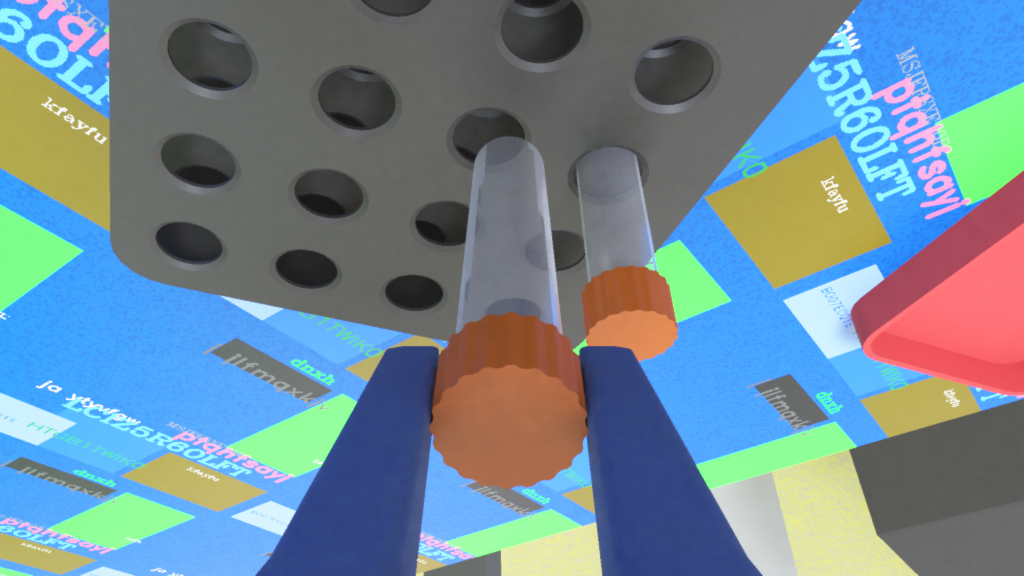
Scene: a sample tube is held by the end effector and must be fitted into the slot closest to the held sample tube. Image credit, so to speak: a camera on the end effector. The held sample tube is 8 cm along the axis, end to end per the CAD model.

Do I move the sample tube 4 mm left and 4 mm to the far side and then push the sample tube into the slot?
No. Swing the sample tube's rear end 21.7° to the far side, pivoting on its tip. Then make that move, and slide it straight in.
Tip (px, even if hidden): (509,168)
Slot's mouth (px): (488,141)
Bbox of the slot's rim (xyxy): [452, 112, 525, 168]
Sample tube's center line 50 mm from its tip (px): (508,294)
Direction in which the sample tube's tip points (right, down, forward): [0.00, -0.49, 0.87]
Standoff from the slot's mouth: 13 mm
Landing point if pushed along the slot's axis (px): (507,125)
